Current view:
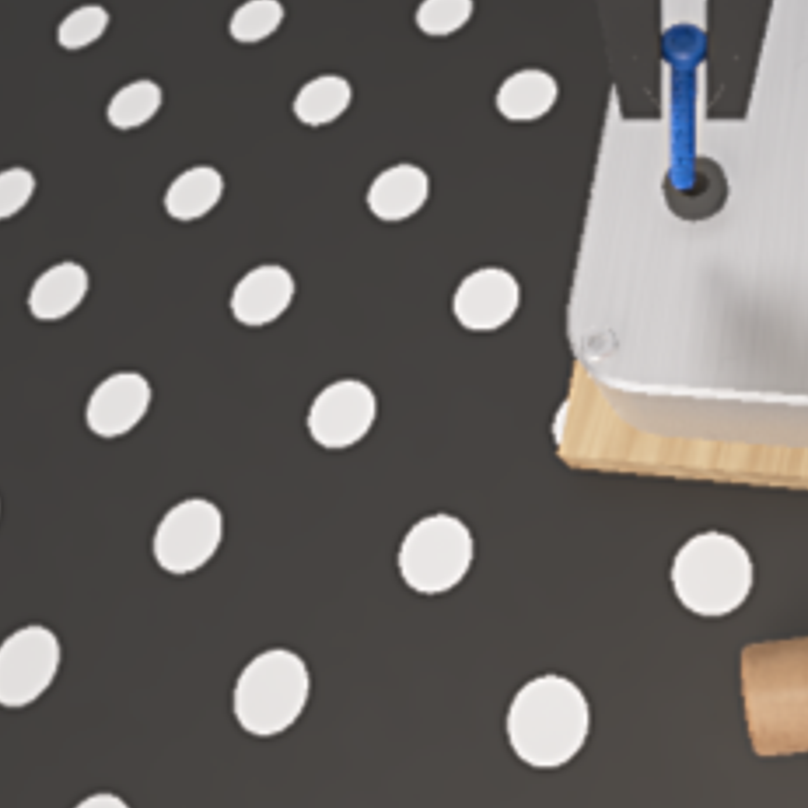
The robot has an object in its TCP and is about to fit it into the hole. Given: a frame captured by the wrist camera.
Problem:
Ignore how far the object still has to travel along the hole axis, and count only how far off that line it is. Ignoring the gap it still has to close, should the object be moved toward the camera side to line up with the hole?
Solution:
No
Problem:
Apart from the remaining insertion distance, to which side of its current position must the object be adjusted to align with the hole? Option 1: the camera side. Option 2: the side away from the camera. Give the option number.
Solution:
2
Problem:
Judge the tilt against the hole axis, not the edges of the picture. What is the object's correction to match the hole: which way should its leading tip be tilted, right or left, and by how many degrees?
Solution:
Right, 10 degrees
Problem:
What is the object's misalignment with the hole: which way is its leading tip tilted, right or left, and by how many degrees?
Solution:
Left, 10 degrees
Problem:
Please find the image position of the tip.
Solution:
(682, 179)
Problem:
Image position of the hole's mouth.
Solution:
(693, 182)
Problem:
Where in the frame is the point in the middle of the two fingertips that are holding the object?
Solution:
(683, 78)
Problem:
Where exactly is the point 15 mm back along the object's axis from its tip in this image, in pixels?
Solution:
(683, 104)
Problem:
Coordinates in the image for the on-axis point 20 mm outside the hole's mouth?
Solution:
(667, 93)
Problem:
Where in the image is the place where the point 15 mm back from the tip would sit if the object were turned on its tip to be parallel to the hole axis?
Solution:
(660, 107)
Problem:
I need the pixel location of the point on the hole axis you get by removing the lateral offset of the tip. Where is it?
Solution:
(681, 142)
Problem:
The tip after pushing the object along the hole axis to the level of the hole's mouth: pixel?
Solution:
(694, 218)
